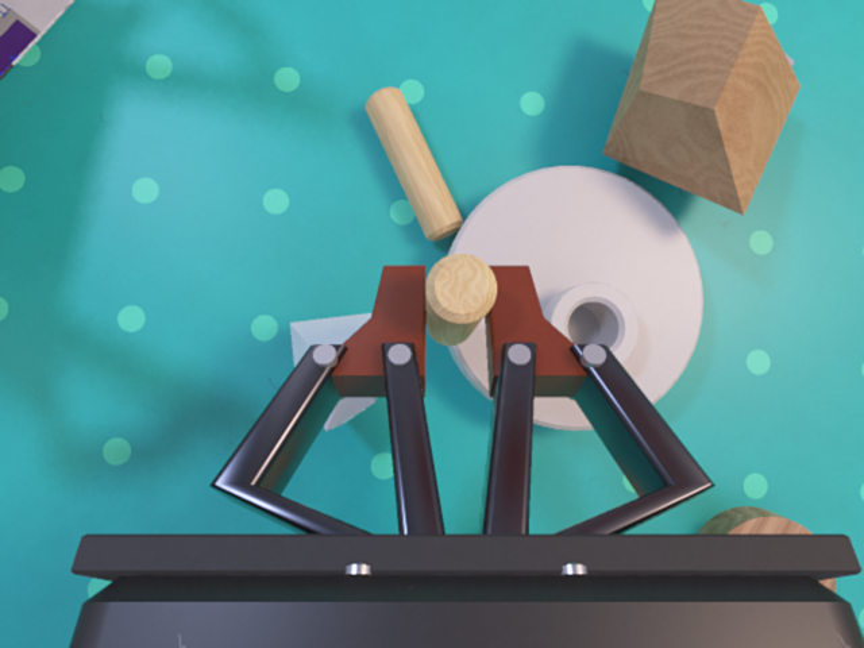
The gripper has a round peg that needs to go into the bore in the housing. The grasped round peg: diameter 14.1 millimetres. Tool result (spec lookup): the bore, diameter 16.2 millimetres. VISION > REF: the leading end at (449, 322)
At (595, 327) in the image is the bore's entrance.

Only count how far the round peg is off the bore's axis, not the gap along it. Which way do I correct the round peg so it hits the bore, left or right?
right

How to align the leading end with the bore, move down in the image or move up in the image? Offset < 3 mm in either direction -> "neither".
neither

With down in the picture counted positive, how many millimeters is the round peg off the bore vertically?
-1 mm

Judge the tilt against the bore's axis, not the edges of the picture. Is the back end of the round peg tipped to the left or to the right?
left

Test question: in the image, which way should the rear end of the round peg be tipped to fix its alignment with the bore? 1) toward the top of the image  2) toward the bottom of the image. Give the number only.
2
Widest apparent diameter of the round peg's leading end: 36 px
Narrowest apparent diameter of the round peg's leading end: 35 px
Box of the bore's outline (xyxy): [569, 300, 620, 353]
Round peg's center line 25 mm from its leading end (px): (454, 309)
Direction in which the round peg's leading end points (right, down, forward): [-0.02, 0.15, 0.99]
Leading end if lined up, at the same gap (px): (598, 326)
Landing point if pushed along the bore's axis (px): (449, 323)
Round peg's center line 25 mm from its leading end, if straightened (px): (459, 317)
